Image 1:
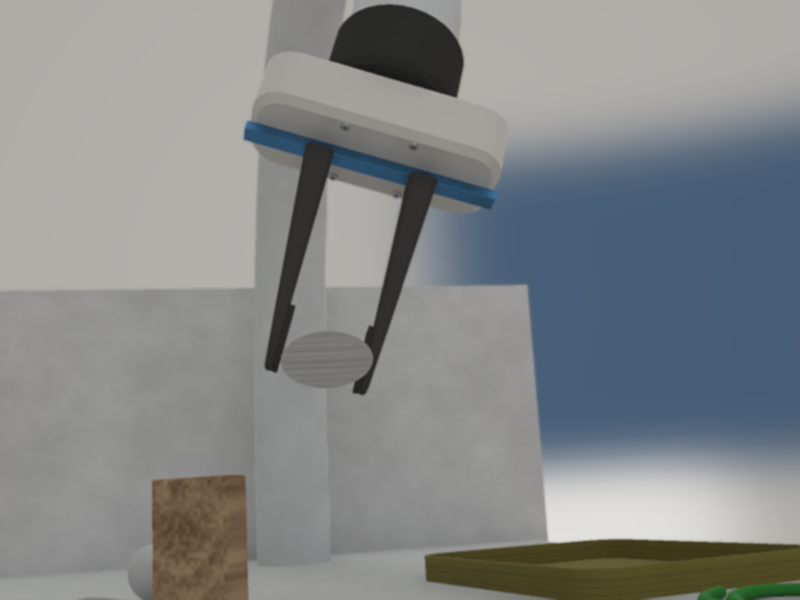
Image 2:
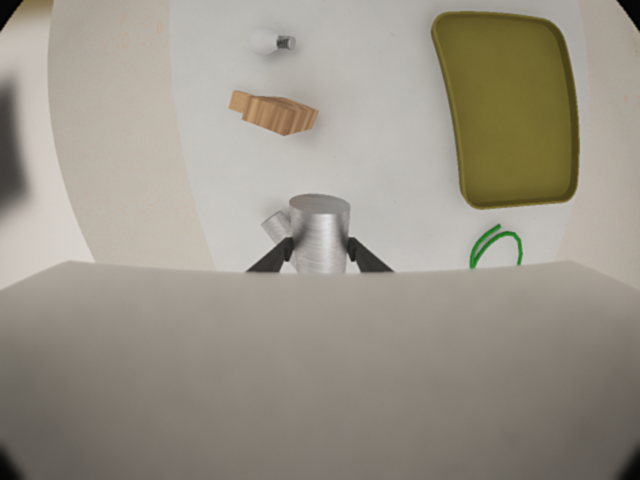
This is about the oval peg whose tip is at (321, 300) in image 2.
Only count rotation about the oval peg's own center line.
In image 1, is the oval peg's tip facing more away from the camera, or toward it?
Toward
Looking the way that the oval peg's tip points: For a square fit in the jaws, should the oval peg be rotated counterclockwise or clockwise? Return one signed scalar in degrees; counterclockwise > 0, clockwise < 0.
17
